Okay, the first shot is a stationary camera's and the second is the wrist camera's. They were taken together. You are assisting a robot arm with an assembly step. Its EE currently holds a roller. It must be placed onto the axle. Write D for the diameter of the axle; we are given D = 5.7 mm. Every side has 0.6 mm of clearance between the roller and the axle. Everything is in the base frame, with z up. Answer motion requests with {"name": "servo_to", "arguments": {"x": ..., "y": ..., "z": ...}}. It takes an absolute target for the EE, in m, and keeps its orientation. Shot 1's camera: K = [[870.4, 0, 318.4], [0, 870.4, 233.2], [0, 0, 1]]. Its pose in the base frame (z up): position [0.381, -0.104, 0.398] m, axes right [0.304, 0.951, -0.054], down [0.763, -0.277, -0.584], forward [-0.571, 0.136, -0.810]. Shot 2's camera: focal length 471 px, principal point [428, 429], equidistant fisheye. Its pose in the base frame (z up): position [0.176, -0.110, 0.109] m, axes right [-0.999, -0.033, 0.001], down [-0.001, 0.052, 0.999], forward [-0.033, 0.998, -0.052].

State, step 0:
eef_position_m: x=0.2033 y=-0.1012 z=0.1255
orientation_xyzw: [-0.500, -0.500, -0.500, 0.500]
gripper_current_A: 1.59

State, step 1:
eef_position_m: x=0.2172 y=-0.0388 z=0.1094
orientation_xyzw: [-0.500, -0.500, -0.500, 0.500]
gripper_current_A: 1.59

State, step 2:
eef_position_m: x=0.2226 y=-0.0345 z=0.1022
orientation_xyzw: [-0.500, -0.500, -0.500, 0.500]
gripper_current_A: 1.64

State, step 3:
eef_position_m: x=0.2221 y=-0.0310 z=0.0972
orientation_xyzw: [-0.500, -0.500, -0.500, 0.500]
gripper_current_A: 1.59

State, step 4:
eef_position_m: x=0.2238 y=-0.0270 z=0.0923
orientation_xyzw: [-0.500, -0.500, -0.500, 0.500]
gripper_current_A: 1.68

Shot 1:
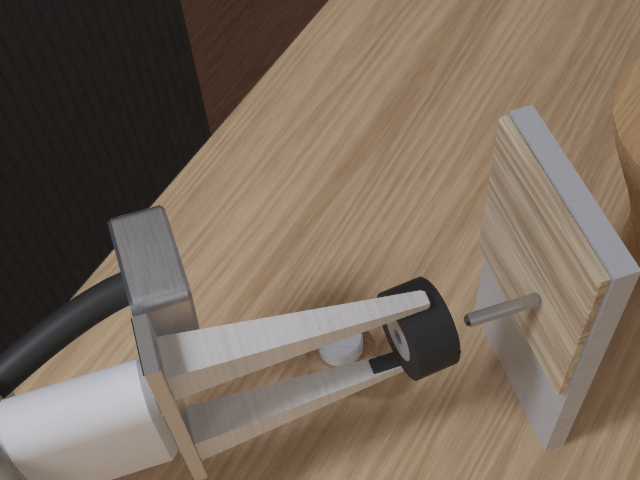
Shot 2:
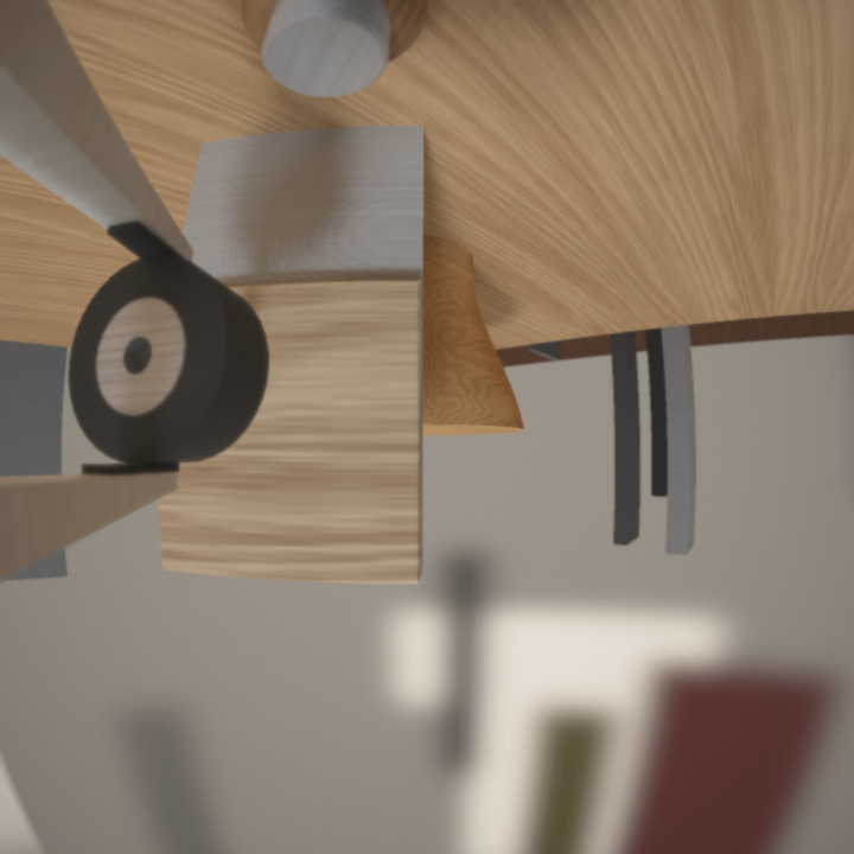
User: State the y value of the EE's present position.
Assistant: -0.0270 m
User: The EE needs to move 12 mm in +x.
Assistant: {"name": "servo_to", "arguments": {"x": 0.2358, "y": -0.0270, "z": 0.0923}}
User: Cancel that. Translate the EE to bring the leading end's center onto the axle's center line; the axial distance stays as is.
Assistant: {"name": "servo_to", "arguments": {"x": 0.2290, "y": -0.0270, "z": 0.0937}}
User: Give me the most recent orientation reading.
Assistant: [-0.500, -0.500, -0.500, 0.500]
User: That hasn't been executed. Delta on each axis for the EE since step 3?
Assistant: x=0.0017 y=0.0040 z=-0.0049
